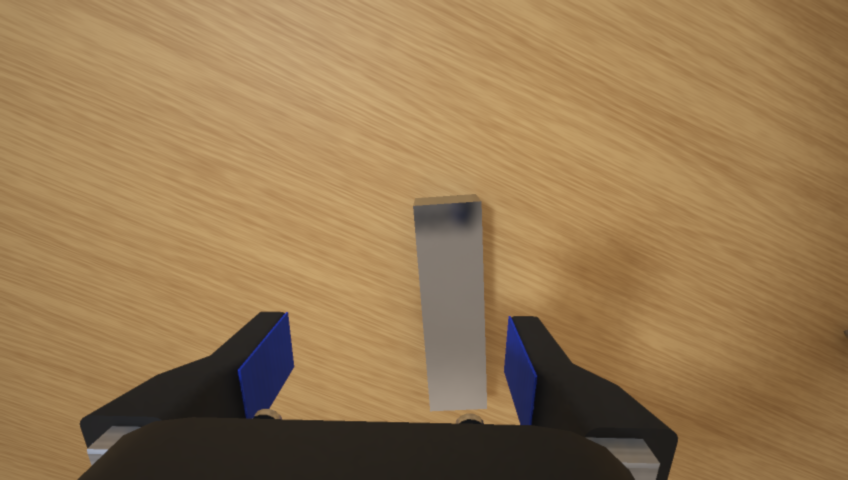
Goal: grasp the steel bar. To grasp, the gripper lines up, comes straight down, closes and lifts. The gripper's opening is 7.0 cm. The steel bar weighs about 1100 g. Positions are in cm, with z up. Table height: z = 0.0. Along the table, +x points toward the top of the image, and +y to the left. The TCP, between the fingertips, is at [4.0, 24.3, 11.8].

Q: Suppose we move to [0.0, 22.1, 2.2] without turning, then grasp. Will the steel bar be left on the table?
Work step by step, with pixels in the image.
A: Open fingertips: [392, 310] and [504, 312]
Their height above the table: 2.2 cm
Way in: clear.
The fingers overlap it by 0.4 cm from their tips.
Width at the pads: 3.9 cm
Once gripped, the pads press on it head-on.
Weight: about 1100 g
Center of mass: [452, 306], 0.1 cm horizontally from the middle of where it's gripped
The pads can hold that.
Answer: No

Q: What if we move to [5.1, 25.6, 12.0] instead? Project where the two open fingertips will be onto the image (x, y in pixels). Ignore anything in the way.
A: [242, 313] and [466, 317]

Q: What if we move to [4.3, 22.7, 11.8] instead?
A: [338, 331] and [556, 335]

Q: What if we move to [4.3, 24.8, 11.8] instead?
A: [275, 331] and [490, 336]

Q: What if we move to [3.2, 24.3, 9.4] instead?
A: [316, 322] and [492, 326]
